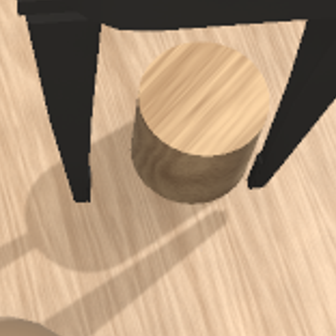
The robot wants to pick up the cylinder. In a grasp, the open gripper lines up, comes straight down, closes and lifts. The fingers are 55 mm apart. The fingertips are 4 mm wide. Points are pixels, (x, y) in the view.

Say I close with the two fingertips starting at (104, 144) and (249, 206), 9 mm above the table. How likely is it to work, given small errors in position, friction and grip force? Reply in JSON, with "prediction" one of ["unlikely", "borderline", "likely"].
{"prediction": "unlikely"}
